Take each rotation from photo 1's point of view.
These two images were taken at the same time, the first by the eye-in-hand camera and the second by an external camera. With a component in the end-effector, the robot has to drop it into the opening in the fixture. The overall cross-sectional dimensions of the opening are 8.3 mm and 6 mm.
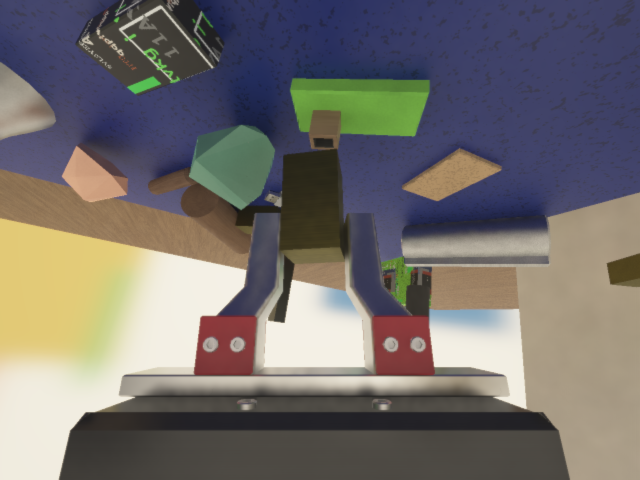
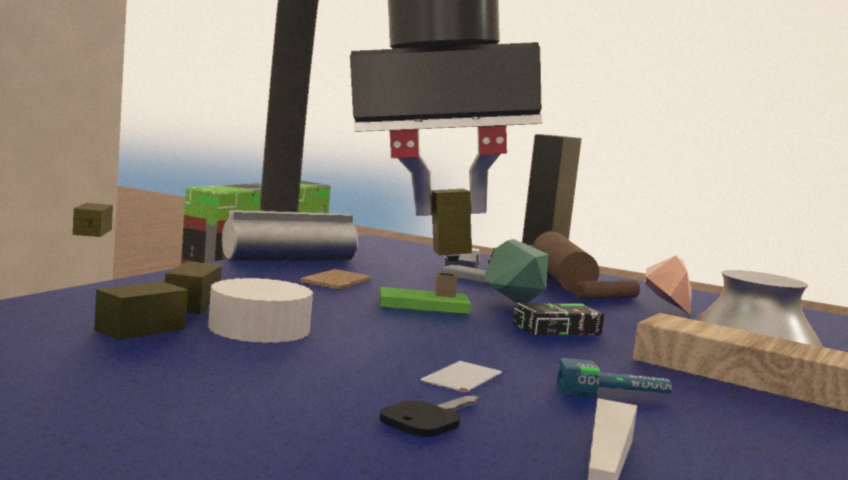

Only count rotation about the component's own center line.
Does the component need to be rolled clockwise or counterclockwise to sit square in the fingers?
clockwise
